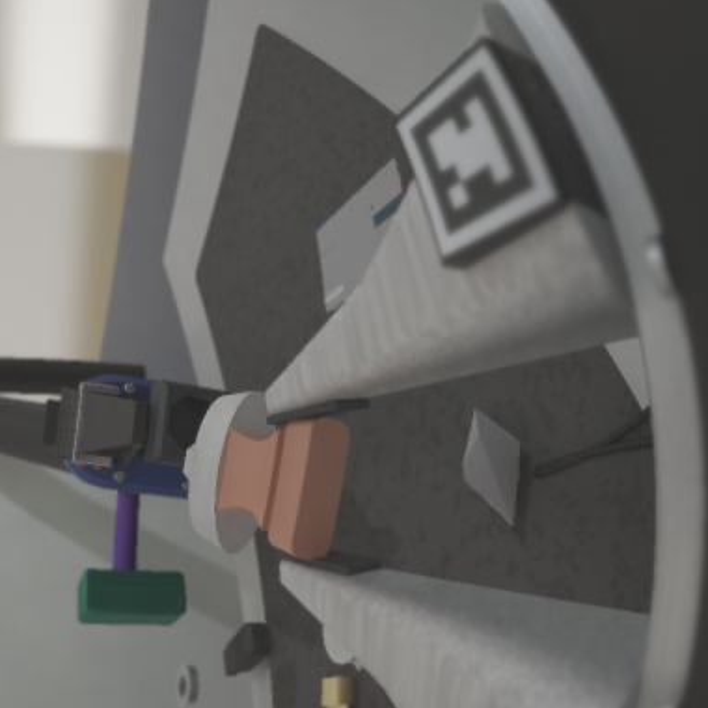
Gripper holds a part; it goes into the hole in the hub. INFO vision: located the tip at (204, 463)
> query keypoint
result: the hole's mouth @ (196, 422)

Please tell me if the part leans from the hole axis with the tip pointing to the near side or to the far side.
far side

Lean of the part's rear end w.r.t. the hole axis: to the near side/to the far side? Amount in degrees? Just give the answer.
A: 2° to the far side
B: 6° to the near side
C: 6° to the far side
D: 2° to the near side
D

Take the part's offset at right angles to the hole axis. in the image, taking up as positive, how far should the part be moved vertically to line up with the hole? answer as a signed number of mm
+14.0 mm

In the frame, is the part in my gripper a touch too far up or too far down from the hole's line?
down

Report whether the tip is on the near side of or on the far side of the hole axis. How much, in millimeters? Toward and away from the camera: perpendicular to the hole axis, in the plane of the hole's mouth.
8.7 mm to the near side
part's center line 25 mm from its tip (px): (233, 470)
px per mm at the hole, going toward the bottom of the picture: 2.7
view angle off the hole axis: 20°
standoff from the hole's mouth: 27.1 mm
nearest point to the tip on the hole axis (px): (224, 416)
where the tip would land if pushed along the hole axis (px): (179, 464)
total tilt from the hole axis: 4°
